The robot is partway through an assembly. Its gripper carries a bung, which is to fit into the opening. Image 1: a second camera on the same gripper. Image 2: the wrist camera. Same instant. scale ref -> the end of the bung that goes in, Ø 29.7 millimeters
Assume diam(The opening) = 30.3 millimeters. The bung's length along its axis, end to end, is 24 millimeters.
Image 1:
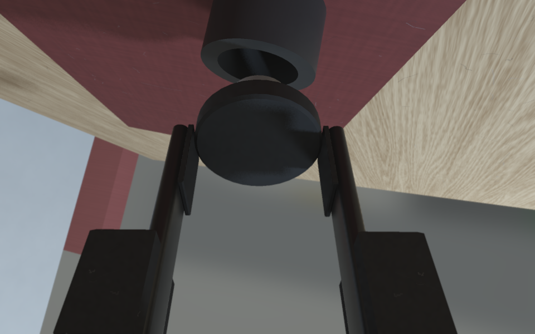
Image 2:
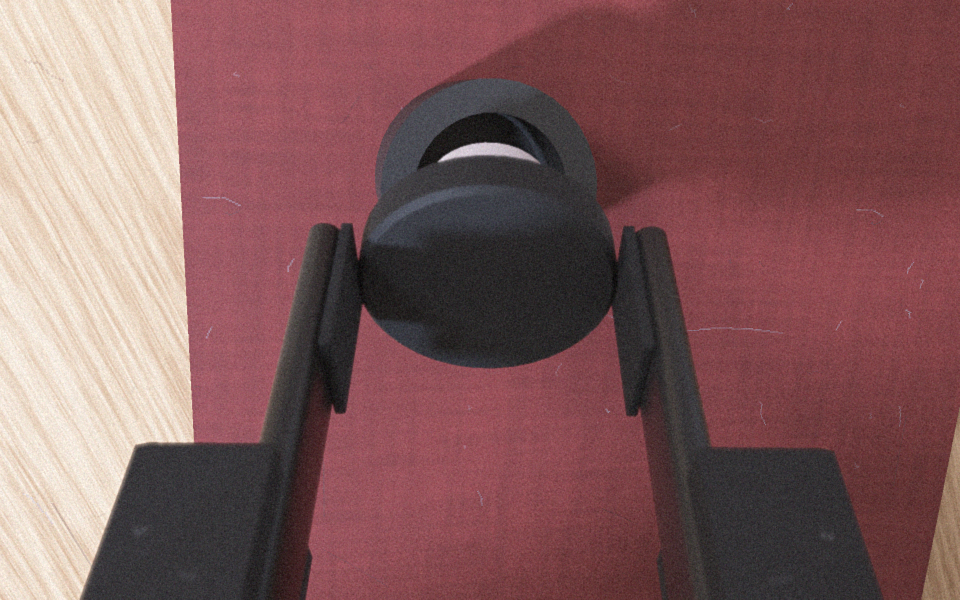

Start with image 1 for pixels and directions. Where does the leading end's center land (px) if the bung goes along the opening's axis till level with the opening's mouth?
(264, 71)
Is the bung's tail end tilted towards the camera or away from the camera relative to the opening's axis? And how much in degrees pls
Towards, 33 degrees
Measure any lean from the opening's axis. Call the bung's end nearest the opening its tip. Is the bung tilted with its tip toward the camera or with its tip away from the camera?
It's tilted 33° with its tip away from the camera.
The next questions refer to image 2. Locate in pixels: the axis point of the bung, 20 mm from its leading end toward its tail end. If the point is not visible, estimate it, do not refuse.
(487, 274)
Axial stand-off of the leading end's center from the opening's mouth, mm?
12.0 mm
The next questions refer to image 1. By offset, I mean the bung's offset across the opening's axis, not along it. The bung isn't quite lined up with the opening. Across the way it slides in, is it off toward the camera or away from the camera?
away
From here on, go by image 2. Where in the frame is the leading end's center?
(488, 195)
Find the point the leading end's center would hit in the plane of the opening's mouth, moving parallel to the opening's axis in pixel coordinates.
(477, 187)
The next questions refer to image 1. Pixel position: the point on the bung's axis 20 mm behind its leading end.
(258, 139)
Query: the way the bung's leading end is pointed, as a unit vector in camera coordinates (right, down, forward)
[0.00, -0.73, 0.68]
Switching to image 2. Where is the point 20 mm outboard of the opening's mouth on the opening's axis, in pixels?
(512, 206)
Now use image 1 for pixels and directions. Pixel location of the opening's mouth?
(257, 68)
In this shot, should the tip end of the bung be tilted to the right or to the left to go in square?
It should be tilted to the right.
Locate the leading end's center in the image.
(258, 101)
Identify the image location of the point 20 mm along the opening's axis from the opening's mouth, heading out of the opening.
(247, 120)
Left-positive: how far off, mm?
-2.8 mm
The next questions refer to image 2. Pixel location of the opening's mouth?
(491, 192)
